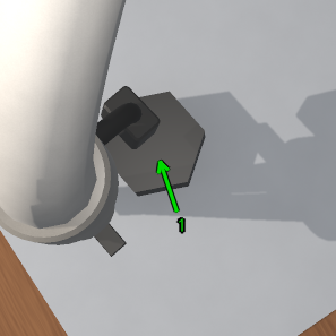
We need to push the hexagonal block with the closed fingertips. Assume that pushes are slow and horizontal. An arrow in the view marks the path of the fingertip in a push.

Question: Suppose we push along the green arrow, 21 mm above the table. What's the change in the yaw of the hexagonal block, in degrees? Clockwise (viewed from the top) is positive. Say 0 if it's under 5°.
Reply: 0
